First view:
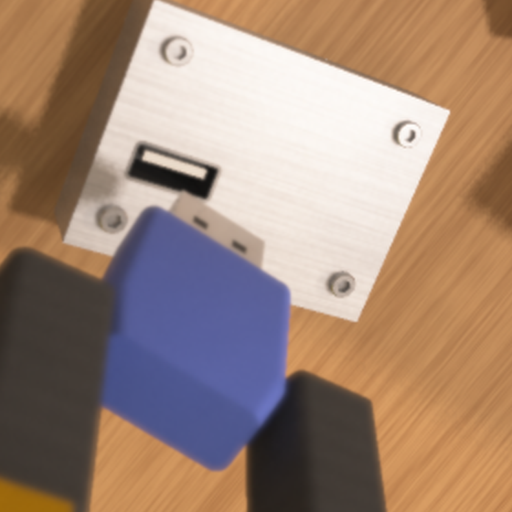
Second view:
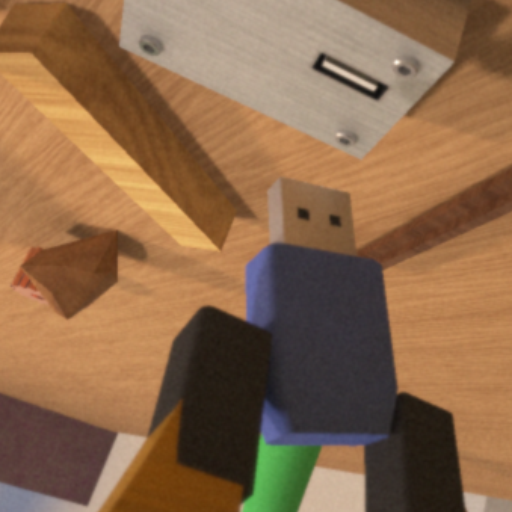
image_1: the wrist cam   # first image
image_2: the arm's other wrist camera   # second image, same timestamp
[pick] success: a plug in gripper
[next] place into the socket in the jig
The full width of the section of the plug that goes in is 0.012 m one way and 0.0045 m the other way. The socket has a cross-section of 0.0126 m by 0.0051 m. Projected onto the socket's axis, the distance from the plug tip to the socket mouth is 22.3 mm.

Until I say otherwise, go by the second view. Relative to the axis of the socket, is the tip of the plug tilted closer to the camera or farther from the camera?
Farther

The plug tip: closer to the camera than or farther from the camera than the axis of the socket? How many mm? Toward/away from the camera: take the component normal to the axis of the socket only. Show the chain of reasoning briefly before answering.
The second view: tip at (309, 191), socket at (350, 77)
The first view: tip at (214, 229), socket at (173, 172)
Let g be the gap along the axis, d the offset away from the second view's camera, and s the offset to the right in the second view
s ≈ -0.2 mm
In the second view it looks 17.8 mm out along the axis: 0.8 g + 0.6 d = 17.8
In the first view it looks 8.5 mm out along the axis: 0.37 g - 0.66 d - 0.65 s = 8.5
Solving: g = 22.4 mm, d = -0.1 mm
Answer: Closer, 0.1 mm

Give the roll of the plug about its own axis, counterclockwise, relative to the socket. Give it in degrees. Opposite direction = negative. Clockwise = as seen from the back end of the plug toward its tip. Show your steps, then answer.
Across its tip, its midline runs from (273, 182) to (343, 198)
Matched to the socket, that would run from (270, 186) to (346, 195)
So it's rolled about 10° clockwise
Answer: -10

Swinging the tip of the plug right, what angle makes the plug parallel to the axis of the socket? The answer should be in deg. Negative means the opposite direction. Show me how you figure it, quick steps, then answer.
Tip at (309, 191)
30 mm back along its center line: (324, 388)
If it were straight, that would be at (242, 383)
The difference has a component of 78.9 px right
At about 7.64 px/mm, that's 78.9 / 7.64 = 10.3 mm
Its back end leans asin(10.3 / 30) = 20° that way, so its tip points left
Answer: 20
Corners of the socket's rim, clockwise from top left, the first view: (139, 143), (219, 168), (206, 200), (126, 175)
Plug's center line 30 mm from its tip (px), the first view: (178, 362)
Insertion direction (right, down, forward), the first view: [-0.27, -0.28, 0.92]
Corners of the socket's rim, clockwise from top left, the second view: (321, 51), (390, 86), (377, 101), (311, 68)
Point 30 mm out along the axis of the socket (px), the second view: (294, 236)
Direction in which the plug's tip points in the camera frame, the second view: [-0.10, -0.88, 0.46]
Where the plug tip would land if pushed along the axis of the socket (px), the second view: (349, 76)
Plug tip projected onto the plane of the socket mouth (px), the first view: (174, 172)
